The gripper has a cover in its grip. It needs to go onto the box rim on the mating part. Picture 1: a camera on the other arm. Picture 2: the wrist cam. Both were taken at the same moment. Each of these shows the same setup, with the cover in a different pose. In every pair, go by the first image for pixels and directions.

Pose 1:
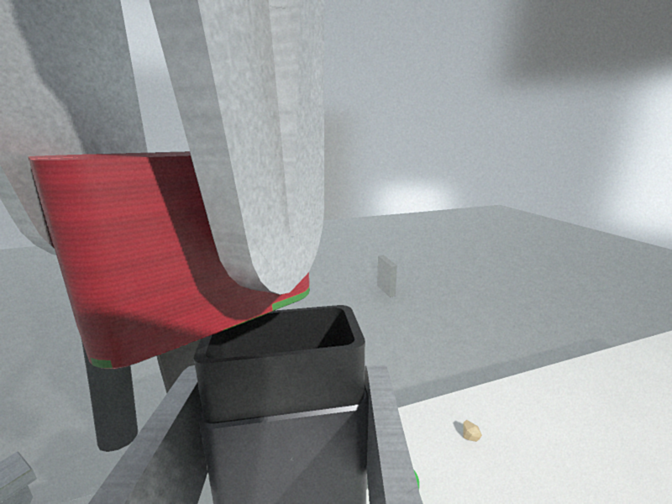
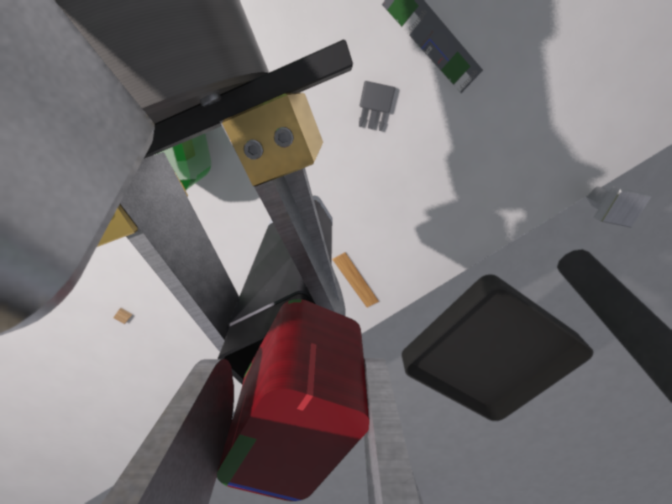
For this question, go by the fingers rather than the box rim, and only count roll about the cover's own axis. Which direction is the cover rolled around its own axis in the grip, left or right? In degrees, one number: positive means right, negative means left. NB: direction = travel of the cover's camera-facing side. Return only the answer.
-27
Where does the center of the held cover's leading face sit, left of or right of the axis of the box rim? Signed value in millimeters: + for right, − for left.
-14.1
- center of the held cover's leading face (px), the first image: [204, 304]
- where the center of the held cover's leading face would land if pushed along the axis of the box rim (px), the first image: [210, 346]

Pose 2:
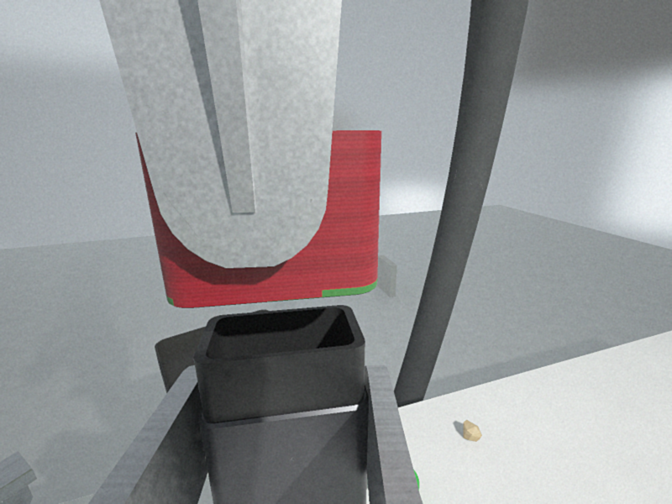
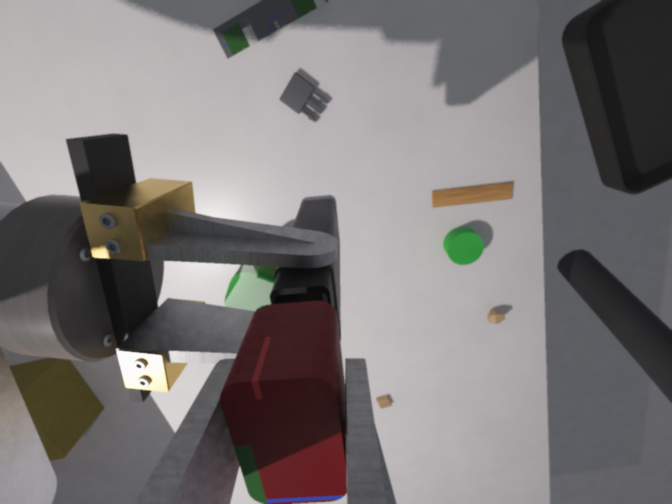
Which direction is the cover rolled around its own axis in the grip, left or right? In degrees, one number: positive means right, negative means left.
5
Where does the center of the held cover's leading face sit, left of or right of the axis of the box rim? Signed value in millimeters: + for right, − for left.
-0.2
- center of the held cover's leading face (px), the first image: [277, 276]
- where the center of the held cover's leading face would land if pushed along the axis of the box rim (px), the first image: [281, 329]

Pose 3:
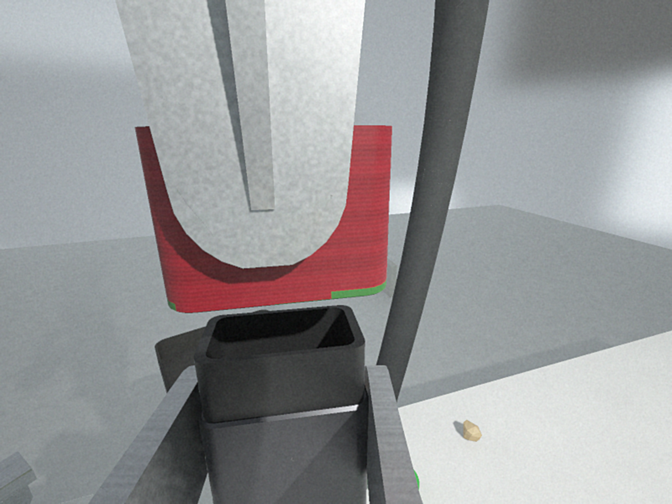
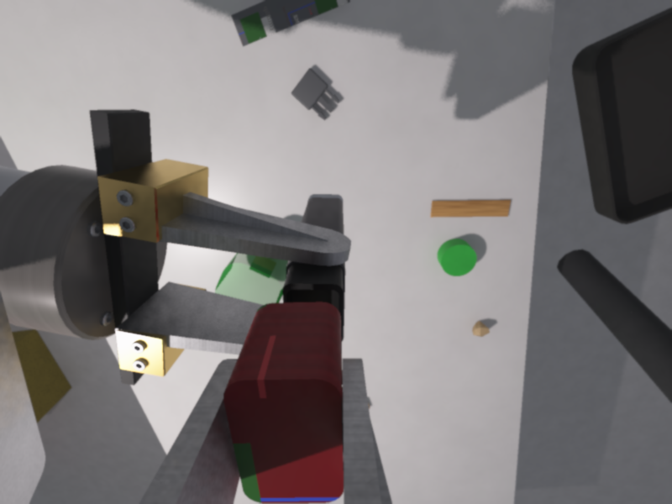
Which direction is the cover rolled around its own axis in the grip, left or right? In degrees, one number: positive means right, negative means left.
1
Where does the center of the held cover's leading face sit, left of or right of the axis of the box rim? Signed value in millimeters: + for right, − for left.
0.6
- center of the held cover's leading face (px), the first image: [281, 278]
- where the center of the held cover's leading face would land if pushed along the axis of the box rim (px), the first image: [285, 335]

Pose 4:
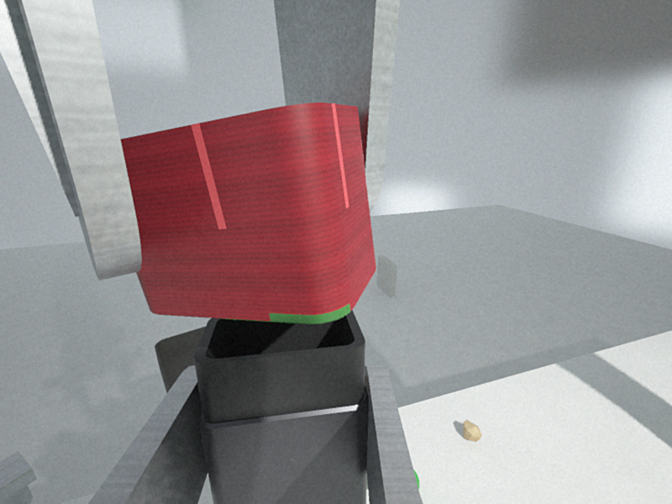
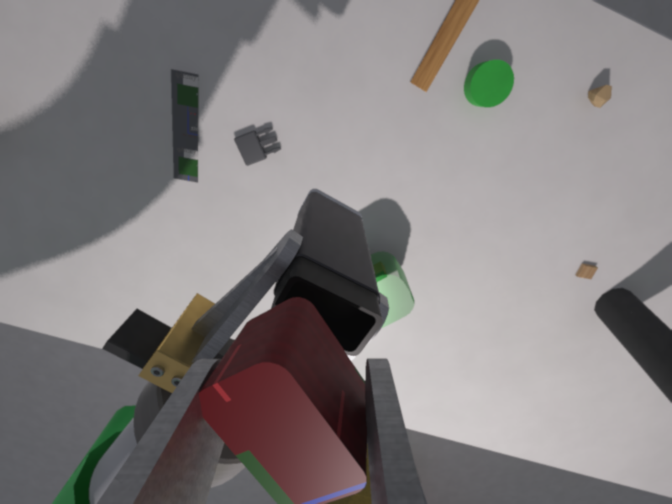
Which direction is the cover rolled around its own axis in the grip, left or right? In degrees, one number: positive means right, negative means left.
31
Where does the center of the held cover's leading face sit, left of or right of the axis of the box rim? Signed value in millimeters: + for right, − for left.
-2.4
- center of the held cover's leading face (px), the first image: [266, 286]
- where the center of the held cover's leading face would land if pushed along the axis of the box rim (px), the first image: [271, 350]
